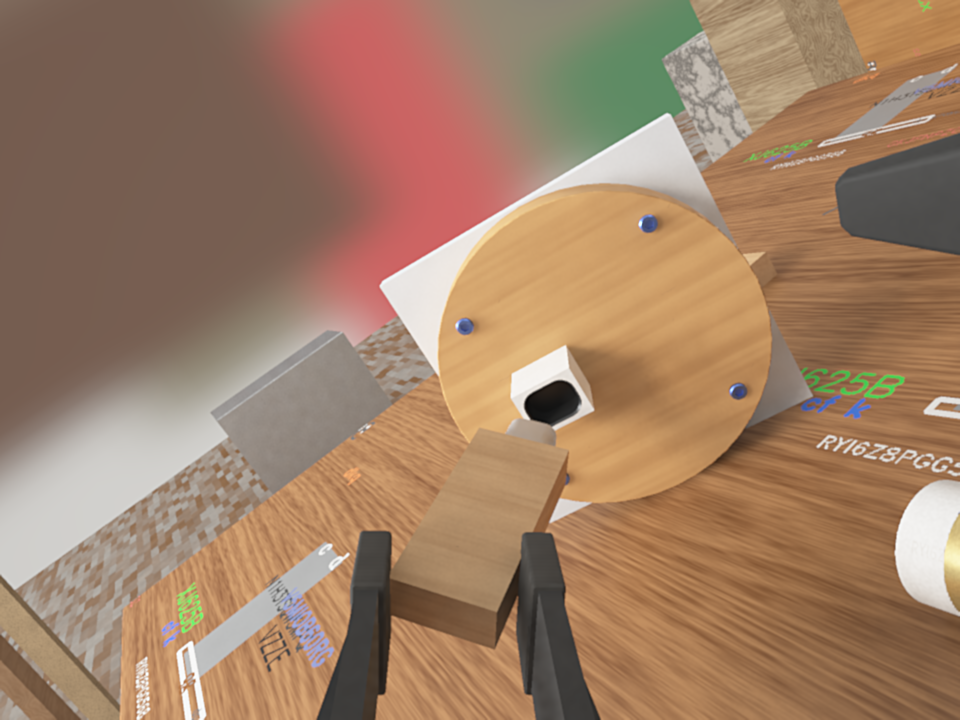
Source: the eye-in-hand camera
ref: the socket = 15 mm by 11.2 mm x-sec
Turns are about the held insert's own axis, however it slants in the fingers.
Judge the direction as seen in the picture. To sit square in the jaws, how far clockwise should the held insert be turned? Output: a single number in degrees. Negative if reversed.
2
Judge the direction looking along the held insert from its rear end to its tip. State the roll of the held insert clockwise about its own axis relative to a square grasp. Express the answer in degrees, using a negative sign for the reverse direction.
-2
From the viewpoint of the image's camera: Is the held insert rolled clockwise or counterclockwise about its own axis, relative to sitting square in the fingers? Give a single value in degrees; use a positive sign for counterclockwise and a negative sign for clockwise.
2
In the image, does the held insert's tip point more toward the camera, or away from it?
Away
